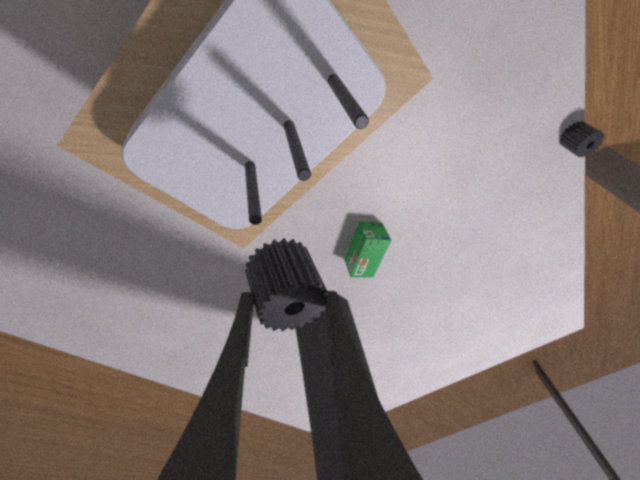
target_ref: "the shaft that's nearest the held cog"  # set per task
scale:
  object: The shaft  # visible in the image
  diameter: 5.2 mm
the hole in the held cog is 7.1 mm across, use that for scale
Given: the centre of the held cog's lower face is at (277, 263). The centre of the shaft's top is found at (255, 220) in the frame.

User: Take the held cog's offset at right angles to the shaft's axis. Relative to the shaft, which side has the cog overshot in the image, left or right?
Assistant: Right
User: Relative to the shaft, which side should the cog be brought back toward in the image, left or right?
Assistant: Left
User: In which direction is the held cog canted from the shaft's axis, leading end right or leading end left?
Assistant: left
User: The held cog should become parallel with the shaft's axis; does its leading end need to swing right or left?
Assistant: right
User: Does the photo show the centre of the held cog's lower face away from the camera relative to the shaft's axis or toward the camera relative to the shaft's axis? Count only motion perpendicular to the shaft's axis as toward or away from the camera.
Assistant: away
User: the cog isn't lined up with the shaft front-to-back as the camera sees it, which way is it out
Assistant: back, away from the camera
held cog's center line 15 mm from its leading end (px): (289, 293)
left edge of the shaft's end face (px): (250, 221)
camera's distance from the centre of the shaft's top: 13.4 cm
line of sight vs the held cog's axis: 47°
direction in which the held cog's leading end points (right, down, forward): [-0.34, -0.65, 0.68]
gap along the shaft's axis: 18.3 mm
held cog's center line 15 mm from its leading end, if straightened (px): (282, 295)
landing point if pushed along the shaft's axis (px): (272, 231)
